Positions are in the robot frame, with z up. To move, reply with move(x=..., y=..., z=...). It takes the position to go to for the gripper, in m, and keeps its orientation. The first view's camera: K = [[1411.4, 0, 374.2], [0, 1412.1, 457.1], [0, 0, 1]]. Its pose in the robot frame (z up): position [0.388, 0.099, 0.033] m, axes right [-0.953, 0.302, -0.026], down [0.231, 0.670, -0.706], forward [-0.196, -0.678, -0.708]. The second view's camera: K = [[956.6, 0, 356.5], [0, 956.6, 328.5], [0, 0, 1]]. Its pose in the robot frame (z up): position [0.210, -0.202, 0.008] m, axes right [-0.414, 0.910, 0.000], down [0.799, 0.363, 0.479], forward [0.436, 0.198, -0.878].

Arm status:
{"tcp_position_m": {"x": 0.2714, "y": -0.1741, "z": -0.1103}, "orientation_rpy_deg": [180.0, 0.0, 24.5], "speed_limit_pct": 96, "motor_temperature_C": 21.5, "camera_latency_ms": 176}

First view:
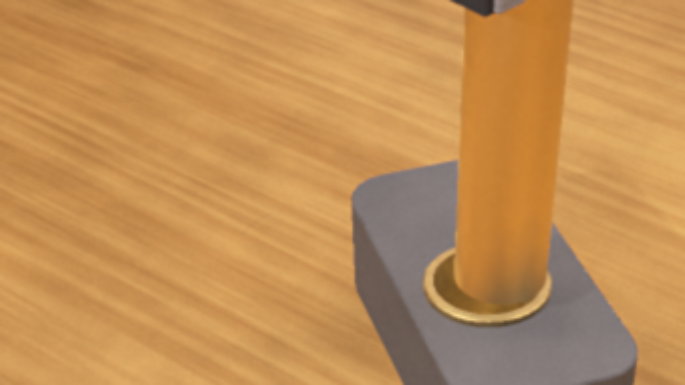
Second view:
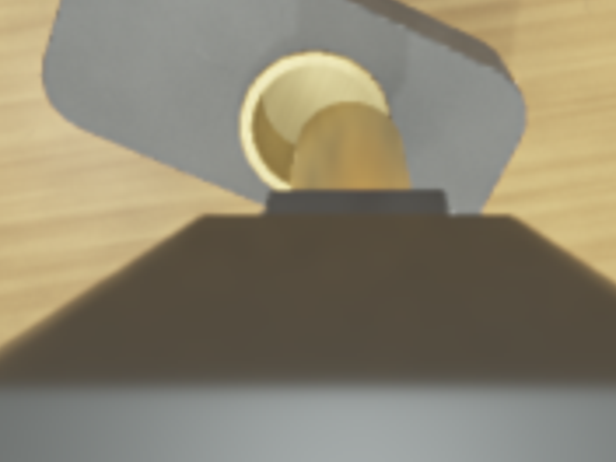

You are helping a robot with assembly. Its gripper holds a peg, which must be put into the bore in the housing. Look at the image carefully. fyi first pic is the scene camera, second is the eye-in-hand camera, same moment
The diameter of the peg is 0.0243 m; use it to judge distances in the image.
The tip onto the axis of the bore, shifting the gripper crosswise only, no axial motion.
move(x=0.2716, y=-0.1825, z=-0.1103)

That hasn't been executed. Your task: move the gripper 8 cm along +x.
move(x=0.3514, y=-0.1741, z=-0.1103)
